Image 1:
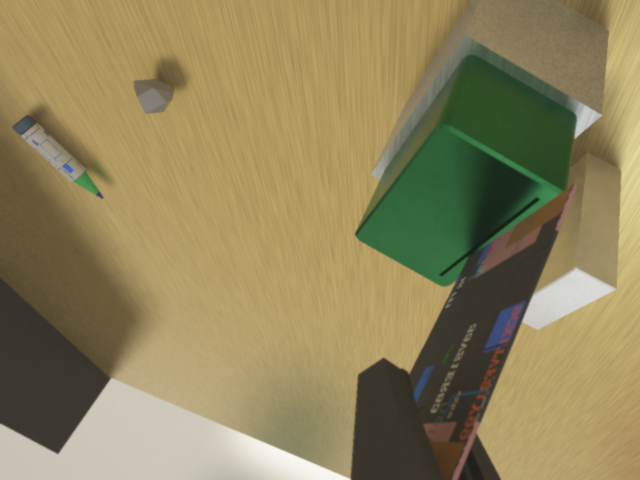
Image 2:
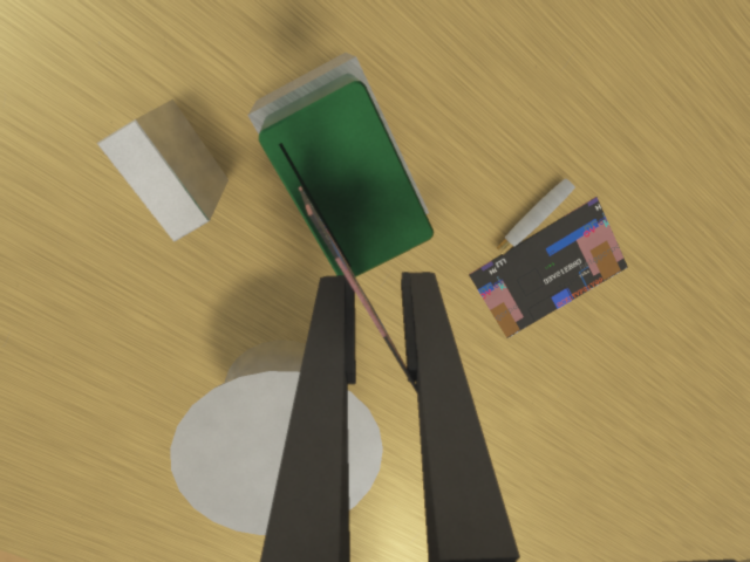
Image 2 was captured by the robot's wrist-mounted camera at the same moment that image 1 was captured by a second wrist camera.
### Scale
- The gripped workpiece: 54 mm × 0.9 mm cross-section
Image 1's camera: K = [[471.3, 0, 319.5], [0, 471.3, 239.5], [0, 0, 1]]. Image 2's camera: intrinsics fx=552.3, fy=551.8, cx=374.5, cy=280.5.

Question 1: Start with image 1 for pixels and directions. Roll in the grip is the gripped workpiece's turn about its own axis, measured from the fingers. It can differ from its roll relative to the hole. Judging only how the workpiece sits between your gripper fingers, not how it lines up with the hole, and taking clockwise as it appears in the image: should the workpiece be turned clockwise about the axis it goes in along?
Yes
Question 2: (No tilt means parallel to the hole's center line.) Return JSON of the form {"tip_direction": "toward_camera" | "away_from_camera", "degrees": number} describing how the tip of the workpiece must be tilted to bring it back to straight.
{"tip_direction": "away_from_camera", "degrees": 4.7}
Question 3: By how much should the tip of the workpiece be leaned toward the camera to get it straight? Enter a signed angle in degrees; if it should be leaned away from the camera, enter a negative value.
-4.7°
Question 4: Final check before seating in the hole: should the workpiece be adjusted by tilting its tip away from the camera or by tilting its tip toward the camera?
It should be adjusted by tilting its tip 4.7° away from the camera.
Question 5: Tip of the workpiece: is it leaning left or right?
Right.
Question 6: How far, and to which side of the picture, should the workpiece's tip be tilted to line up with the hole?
9.5° to the left
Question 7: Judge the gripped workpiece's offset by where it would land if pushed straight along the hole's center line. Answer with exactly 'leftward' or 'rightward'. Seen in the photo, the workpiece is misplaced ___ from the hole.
rightward
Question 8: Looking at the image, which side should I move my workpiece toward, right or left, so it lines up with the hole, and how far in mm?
Left, 8 mm
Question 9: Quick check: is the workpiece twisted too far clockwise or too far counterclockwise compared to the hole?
counterclockwise
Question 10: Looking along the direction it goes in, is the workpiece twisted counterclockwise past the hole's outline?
Yes.
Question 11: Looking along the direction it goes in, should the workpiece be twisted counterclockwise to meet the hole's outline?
No.
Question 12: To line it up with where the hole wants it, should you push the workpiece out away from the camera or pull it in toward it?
Push out
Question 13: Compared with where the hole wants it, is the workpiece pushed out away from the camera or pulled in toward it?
Pulled in
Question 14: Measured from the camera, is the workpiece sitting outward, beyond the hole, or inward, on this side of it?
Inward
